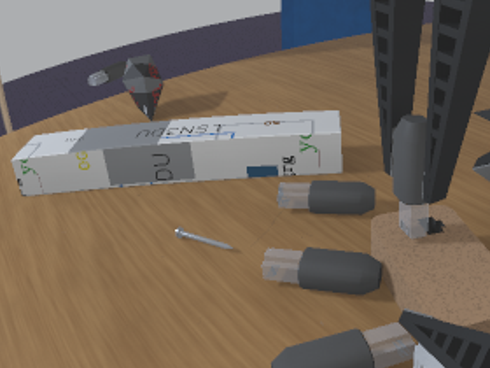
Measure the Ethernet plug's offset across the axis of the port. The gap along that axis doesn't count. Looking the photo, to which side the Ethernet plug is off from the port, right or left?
Left

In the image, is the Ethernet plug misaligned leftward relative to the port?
Yes

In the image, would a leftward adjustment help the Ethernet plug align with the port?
No

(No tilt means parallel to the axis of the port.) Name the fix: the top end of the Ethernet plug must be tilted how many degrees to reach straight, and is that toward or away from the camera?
4 degrees toward the camera

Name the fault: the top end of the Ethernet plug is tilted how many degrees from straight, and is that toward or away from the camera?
4 degrees away from the camera

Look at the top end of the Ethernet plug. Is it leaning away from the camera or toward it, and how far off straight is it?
Away from the camera, 4 degrees

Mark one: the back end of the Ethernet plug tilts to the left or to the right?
left

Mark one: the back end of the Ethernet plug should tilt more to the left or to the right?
right

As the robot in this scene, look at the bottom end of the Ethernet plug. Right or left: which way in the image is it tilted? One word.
right

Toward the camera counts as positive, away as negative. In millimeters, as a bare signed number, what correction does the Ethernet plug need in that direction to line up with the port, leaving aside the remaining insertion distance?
-7.3

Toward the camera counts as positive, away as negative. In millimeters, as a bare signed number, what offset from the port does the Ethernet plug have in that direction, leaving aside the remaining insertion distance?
7.3

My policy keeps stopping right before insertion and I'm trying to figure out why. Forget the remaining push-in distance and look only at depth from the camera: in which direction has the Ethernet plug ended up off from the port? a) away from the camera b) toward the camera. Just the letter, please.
b
